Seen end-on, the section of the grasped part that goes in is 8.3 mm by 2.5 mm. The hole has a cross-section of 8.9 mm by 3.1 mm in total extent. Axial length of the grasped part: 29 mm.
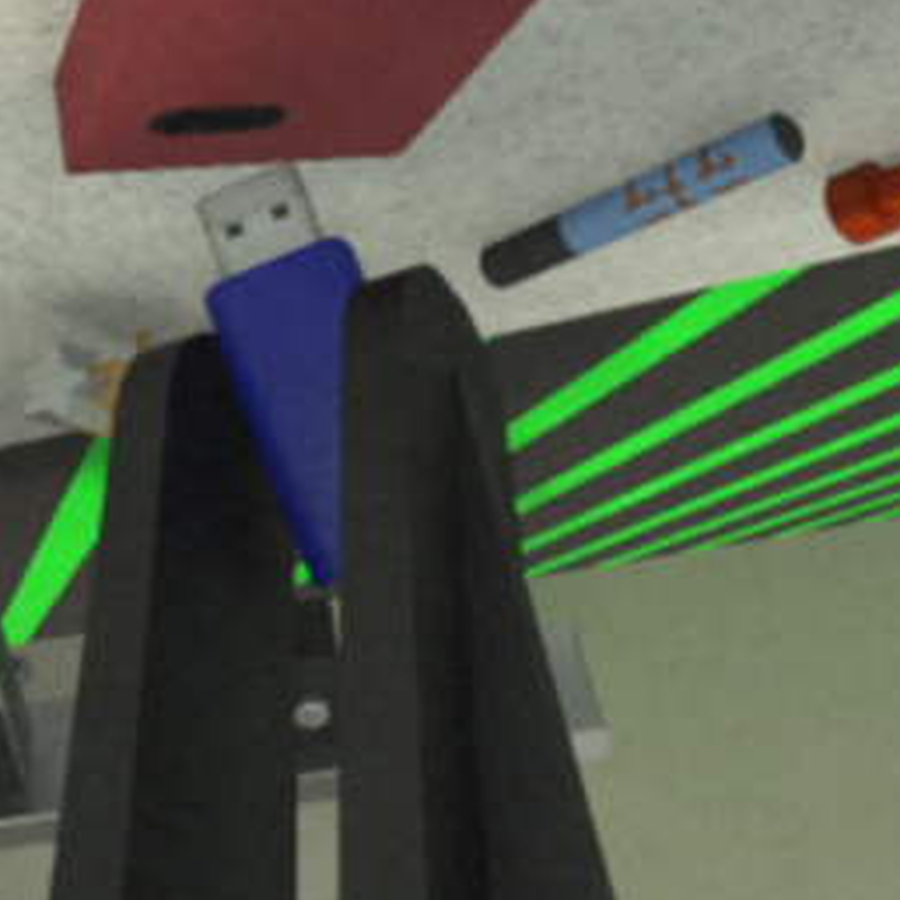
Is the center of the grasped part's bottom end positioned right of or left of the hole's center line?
Right
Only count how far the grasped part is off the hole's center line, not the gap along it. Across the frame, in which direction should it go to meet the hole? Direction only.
left
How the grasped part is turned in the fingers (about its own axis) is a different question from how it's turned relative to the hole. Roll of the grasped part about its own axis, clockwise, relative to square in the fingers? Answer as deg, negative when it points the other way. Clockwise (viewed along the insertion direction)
17
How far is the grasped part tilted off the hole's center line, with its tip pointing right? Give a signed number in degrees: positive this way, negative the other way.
-11
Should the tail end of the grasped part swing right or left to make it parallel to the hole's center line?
Left
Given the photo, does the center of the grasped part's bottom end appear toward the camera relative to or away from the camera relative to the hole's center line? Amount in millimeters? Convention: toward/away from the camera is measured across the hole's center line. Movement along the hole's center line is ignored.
Toward, 1 mm
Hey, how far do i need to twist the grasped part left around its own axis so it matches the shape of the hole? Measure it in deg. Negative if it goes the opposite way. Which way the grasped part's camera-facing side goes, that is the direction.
-27
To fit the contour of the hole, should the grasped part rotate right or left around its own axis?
Right
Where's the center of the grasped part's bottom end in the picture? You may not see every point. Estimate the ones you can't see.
(244, 184)
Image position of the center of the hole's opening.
(218, 119)
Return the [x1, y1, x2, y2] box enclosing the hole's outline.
[161, 109, 274, 129]
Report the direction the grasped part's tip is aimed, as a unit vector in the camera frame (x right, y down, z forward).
[-0.36, -0.89, 0.27]
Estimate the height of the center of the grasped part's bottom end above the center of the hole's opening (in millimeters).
6 mm
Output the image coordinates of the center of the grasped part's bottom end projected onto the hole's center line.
(230, 190)
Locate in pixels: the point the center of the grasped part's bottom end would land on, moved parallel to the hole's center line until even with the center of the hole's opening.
(232, 113)
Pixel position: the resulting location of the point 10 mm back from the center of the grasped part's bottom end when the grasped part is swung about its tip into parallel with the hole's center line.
(267, 311)
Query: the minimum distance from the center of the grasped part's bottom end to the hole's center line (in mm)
1 mm
